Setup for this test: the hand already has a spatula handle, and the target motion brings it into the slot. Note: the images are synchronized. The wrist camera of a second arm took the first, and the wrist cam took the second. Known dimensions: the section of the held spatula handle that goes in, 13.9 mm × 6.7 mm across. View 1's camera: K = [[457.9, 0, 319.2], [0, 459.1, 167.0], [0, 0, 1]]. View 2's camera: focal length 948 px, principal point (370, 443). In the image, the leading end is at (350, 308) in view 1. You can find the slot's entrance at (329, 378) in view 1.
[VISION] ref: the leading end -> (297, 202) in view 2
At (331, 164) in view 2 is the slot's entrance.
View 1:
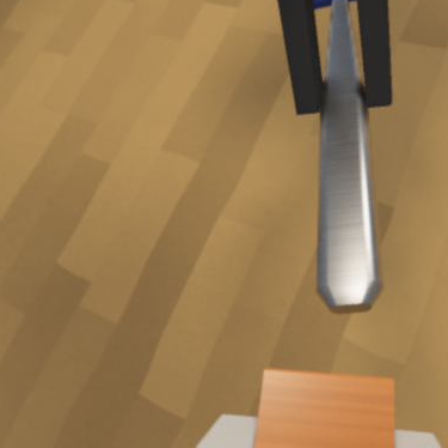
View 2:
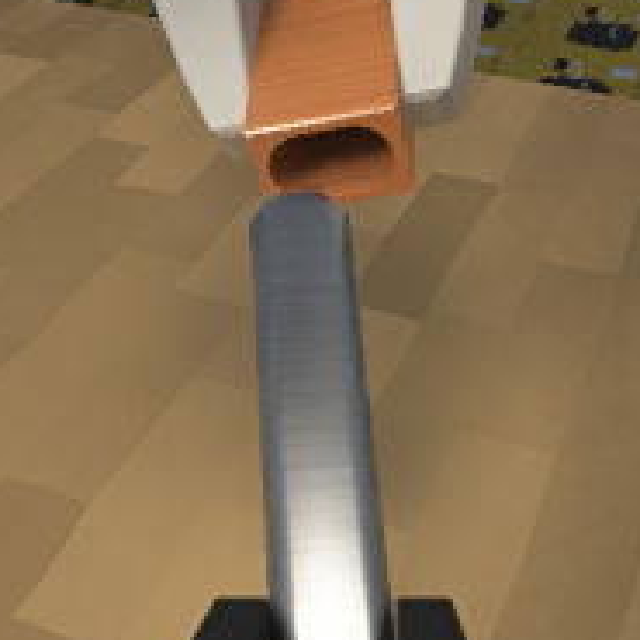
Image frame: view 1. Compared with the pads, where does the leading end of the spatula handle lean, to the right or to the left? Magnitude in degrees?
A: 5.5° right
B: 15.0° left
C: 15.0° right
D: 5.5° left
A

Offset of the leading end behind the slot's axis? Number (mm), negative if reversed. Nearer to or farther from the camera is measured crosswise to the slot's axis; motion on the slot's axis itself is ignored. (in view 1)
-4

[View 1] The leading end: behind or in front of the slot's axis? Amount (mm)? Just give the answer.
4 mm in front

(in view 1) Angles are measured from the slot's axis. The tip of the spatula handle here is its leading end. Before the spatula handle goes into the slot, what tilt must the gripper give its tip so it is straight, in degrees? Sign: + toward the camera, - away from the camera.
-11.2°

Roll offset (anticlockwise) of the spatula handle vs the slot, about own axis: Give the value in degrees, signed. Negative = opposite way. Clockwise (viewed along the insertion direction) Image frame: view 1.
-12.3

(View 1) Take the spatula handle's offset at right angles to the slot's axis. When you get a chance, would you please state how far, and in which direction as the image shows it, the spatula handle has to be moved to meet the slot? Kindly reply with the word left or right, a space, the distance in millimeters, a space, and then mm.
left 3 mm

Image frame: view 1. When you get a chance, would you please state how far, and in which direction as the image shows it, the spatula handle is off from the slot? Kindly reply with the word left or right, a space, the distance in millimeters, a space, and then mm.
right 3 mm
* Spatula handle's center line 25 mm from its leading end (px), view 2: (310, 355)
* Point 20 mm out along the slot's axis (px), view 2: (326, 257)
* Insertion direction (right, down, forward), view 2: [0.01, -0.81, 0.59]
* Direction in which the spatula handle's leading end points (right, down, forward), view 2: [-0.10, -0.90, 0.43]
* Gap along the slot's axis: 12 mm
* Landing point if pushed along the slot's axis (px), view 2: (302, 146)
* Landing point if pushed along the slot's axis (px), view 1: (347, 377)
